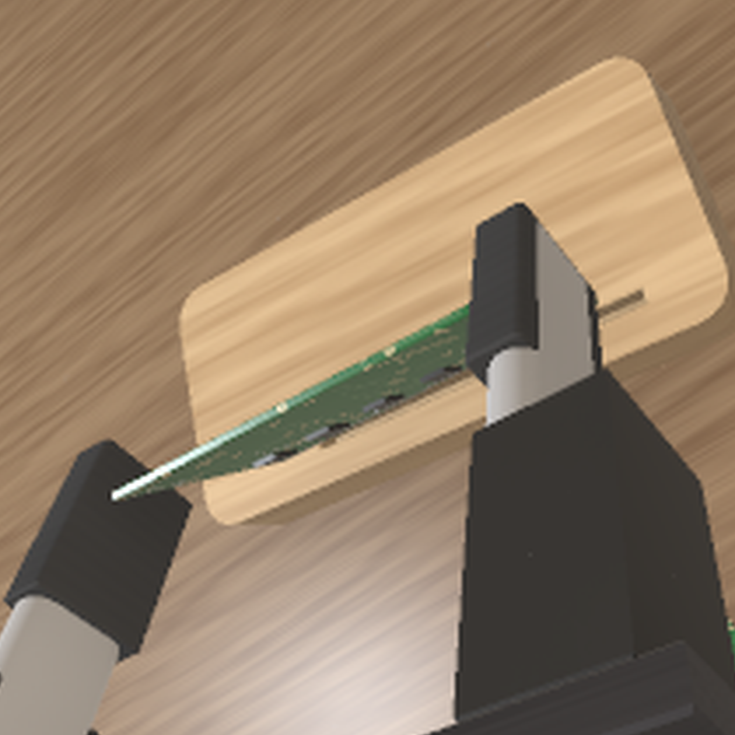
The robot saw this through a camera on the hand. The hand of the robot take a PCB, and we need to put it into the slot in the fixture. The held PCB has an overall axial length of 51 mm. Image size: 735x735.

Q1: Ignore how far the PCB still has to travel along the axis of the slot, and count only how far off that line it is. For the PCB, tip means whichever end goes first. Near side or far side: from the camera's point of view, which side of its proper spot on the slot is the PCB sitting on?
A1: Far side

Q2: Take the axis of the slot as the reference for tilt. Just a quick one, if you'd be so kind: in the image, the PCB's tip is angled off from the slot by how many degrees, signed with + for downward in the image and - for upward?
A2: -9°

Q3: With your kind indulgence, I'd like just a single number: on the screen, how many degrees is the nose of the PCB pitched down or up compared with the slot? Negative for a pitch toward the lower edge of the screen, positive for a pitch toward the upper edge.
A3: +9°

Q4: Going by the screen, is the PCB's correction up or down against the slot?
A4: The correction is up on the screen.

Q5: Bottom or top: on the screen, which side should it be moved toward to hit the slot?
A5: top

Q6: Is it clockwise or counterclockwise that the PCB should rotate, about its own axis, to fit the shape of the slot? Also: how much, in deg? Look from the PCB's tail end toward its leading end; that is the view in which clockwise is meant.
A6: 2° clockwise

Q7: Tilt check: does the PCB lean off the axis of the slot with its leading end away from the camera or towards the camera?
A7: away

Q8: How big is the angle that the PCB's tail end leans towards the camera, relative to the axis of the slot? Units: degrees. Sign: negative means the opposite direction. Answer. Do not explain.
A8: 9

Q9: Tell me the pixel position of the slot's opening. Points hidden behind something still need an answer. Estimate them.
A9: (470,374)

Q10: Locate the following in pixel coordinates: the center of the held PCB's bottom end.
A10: (431,383)

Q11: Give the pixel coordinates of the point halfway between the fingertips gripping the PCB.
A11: (318,380)

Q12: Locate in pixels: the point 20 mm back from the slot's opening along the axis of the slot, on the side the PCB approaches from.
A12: (418,360)

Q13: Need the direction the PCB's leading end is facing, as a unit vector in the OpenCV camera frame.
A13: [0.38, 0.06, 0.92]

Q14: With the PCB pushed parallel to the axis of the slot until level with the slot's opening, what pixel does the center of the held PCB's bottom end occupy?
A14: (442,386)
